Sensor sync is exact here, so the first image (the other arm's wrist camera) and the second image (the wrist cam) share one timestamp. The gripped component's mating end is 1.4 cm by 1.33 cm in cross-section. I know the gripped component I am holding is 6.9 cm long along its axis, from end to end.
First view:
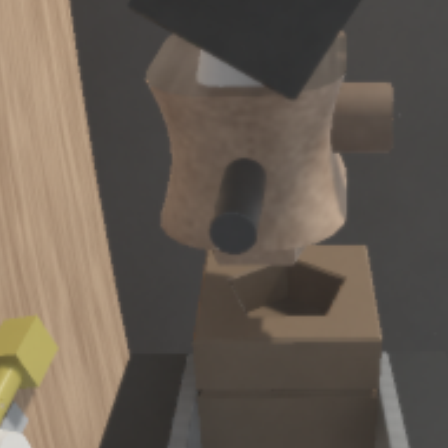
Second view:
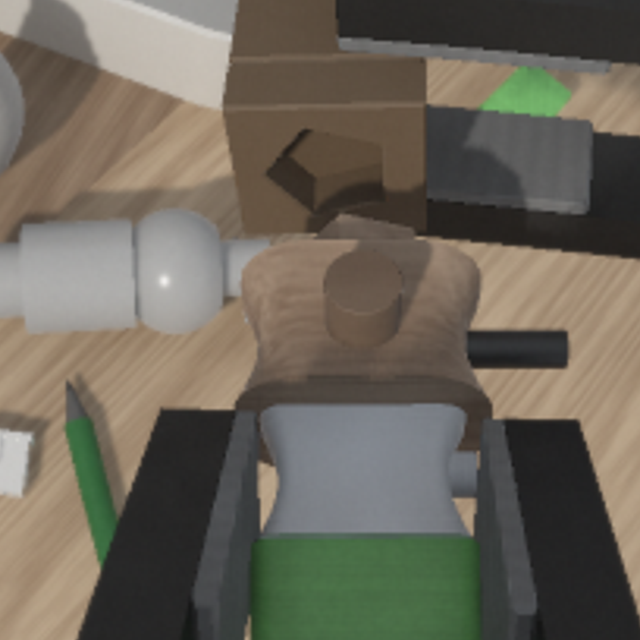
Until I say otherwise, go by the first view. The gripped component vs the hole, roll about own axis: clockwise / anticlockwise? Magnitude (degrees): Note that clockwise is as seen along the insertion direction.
clockwise, 3°
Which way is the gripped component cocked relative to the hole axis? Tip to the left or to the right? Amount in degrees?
right, 1°
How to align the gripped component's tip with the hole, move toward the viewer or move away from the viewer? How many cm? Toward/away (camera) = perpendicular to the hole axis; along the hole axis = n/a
away, 0.4 cm
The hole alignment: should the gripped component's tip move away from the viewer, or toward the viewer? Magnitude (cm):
away, 0.4 cm
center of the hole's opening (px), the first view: x=287, y=287
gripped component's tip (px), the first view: x=259, y=239
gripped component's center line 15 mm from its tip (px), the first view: x=253, y=117
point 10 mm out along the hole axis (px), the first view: x=286, y=215
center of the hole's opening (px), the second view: x=329, y=174
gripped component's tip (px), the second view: x=360, y=251
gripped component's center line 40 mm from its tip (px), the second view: x=365, y=591
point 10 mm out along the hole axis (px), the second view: x=325, y=241
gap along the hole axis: 0.9 cm
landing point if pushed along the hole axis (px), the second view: x=362, y=192
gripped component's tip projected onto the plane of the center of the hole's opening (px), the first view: x=261, y=303
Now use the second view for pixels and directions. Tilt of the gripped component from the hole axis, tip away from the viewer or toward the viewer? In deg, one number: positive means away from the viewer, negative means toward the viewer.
-1
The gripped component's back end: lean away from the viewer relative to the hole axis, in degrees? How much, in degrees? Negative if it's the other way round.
1
